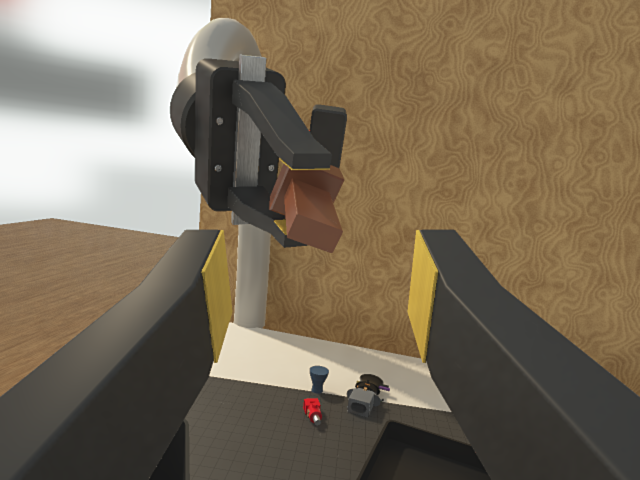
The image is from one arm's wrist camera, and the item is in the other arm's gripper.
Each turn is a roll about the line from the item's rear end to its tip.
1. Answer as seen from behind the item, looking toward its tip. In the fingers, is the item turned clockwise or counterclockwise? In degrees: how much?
Counterclockwise, 16°
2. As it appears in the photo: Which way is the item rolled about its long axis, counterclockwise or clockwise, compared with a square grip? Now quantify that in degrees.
Clockwise, 16°
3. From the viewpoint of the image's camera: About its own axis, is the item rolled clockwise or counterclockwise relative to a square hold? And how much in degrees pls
Clockwise, 16°
